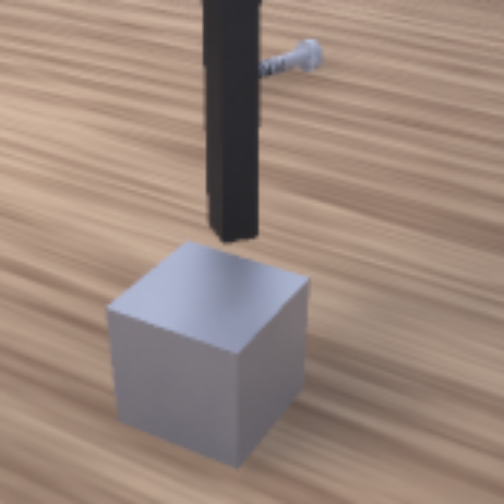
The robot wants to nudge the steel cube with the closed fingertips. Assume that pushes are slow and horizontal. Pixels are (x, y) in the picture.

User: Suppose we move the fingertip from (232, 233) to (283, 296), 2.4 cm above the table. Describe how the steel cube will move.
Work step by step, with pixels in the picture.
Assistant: In the picture, it goes mostly down.
The center of mass is at (211, 351). Projected to the push's height, it's at (210, 311).
The push's line passes right of the center of mass.
Pushing down, right of the center of mass, turns it clockwise.
Answer: It slides, and turns clockwise by about 25° (seen from above).
